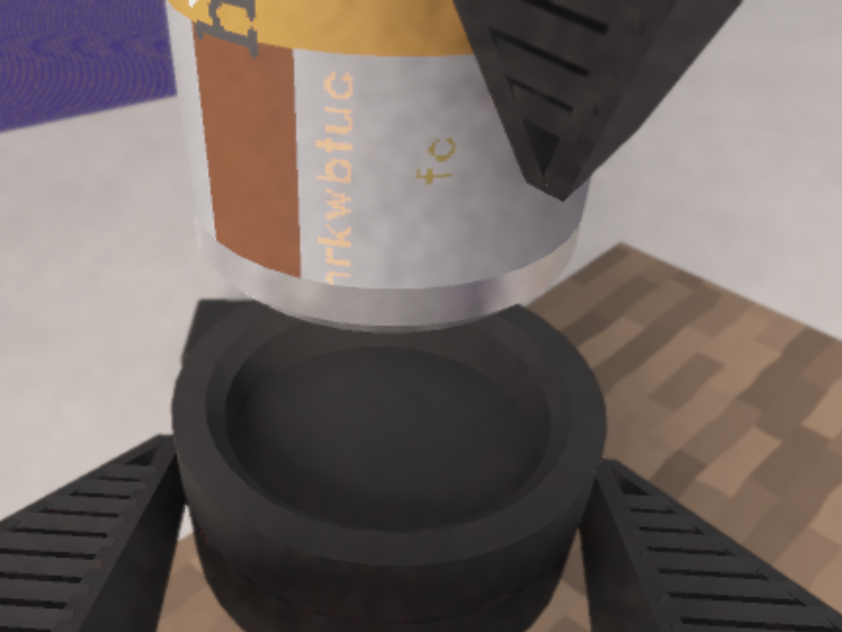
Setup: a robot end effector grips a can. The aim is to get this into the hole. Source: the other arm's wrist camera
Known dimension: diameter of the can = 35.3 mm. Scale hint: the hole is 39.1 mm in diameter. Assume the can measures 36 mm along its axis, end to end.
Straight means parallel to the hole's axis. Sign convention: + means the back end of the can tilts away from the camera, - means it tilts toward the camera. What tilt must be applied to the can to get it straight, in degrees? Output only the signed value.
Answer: -2.7
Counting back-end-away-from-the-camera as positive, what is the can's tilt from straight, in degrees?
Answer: 2.7 degrees
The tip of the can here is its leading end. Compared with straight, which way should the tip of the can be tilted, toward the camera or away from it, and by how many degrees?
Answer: Away from the camera, 2.7°
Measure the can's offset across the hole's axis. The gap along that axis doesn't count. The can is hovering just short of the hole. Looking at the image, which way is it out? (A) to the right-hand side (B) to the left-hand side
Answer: B
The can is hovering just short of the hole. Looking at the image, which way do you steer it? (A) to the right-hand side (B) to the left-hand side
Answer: A
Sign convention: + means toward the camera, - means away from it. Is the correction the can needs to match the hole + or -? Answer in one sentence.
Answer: The correction is -.
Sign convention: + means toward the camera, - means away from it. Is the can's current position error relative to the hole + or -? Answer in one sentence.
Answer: The error is +.
